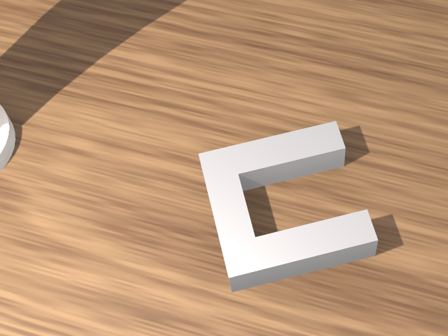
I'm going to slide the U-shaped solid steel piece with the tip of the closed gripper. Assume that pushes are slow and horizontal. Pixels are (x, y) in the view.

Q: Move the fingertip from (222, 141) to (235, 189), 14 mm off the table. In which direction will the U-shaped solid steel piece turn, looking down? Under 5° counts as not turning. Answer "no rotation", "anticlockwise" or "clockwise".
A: anticlockwise
